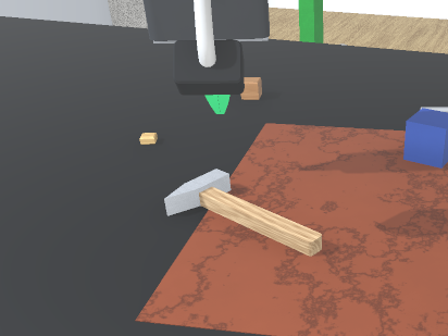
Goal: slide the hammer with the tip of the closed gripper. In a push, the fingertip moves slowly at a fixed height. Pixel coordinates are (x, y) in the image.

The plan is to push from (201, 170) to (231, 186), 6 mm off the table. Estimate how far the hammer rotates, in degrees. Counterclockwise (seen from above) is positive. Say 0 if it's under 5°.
-33
